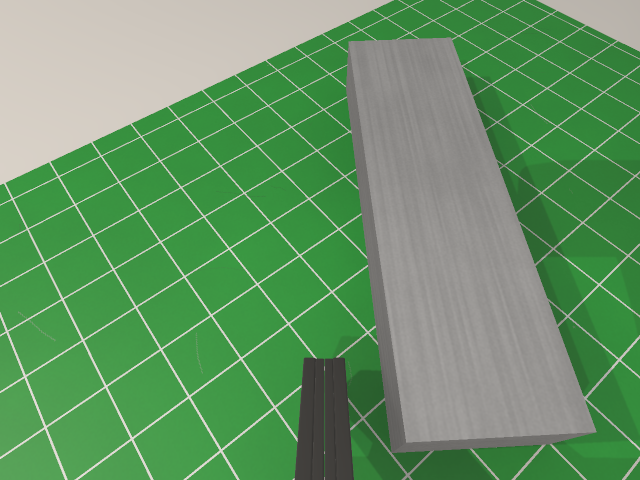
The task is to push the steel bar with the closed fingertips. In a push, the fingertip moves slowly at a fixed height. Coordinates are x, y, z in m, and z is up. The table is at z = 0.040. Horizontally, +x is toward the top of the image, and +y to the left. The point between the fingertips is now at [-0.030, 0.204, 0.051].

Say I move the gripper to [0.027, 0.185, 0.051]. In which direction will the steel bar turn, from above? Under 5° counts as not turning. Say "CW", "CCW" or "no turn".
no turn

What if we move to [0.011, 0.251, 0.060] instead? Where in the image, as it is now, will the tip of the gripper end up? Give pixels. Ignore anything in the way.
[168, 234]
